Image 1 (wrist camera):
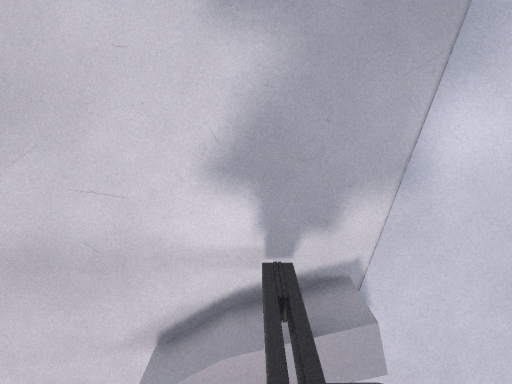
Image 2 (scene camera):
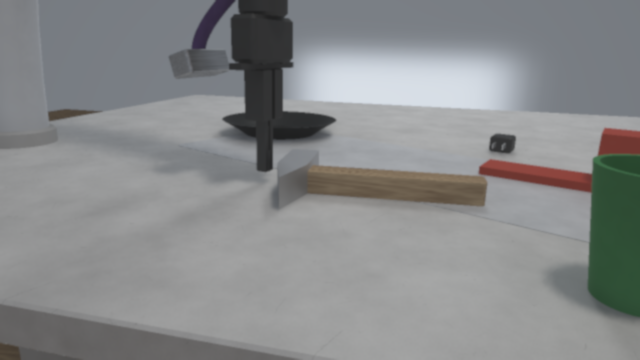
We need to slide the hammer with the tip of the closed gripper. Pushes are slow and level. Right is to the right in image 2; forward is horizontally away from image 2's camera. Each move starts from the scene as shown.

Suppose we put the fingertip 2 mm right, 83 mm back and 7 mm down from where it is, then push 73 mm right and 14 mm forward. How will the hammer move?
It slides, and turns counterclockwise by about 45° (seen from above).

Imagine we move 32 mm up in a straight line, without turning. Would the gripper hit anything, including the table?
No.

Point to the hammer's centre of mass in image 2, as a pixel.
[304, 174]

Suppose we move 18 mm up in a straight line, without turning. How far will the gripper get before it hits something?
All the way

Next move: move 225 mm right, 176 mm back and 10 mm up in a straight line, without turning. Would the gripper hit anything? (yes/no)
yes

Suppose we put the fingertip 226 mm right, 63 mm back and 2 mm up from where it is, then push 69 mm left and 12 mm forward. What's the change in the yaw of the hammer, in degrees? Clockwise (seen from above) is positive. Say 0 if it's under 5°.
0

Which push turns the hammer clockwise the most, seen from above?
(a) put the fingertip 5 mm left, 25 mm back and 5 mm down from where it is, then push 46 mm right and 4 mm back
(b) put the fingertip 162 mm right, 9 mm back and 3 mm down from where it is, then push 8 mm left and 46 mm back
(b)

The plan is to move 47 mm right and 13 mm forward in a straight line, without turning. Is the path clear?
No.

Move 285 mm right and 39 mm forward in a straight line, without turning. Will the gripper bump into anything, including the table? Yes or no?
Yes
